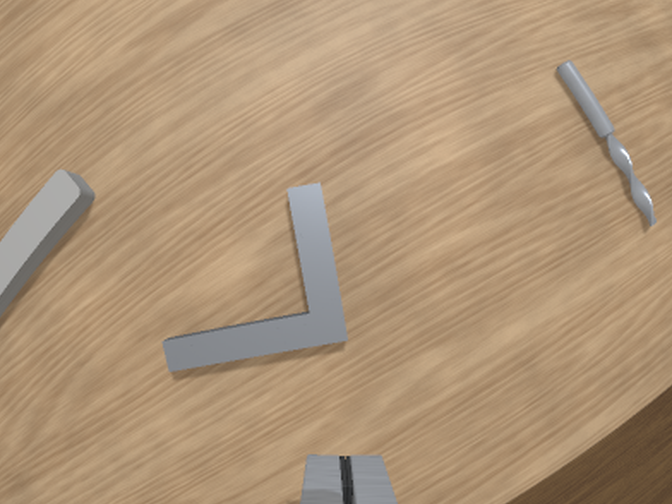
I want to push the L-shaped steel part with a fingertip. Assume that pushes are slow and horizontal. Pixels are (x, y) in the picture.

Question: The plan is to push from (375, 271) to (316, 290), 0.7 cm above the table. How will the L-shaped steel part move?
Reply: It slides along with almost no turn.

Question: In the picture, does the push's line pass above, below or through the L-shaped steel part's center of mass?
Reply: Through it

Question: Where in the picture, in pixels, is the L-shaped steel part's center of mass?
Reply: (277, 302)

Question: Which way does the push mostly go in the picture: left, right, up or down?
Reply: left
